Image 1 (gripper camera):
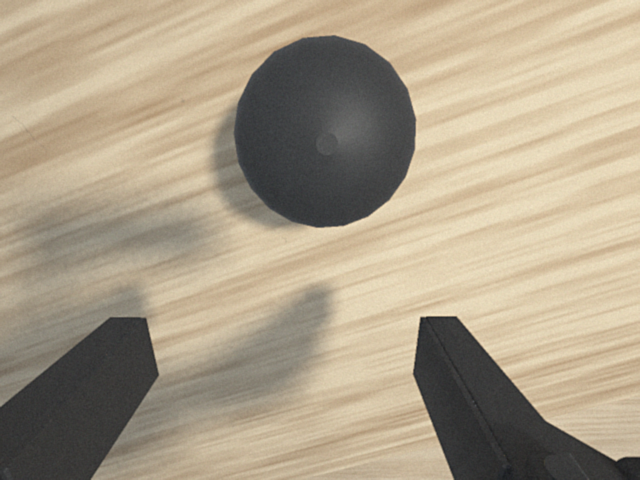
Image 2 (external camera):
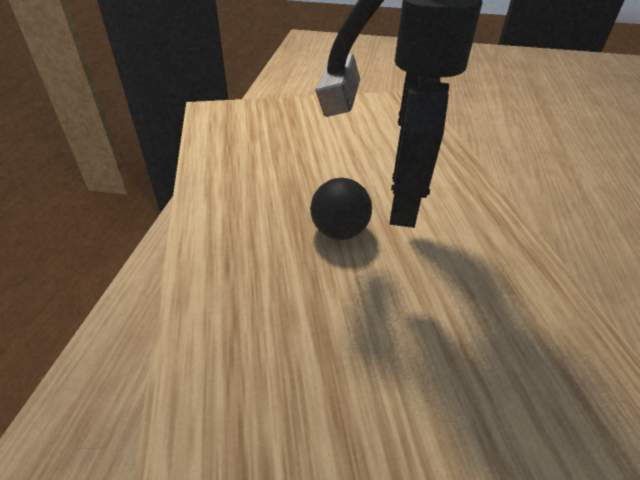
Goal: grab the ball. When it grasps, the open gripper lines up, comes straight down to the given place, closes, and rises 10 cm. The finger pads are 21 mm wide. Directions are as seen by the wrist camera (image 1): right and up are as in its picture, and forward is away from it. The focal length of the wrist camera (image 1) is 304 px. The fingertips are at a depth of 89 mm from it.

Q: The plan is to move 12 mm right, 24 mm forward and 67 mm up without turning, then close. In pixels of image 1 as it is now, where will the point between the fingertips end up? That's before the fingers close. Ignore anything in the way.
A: (324, 144)

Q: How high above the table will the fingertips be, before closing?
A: 24 mm

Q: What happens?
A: It's held firmly, and lifts cleanly.

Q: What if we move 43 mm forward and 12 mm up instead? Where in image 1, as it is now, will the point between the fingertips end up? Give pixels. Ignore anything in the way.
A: (296, 284)

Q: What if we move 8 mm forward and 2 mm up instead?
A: (287, 330)

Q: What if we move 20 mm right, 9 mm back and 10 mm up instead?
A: (357, 320)

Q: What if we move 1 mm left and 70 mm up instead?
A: (282, 108)
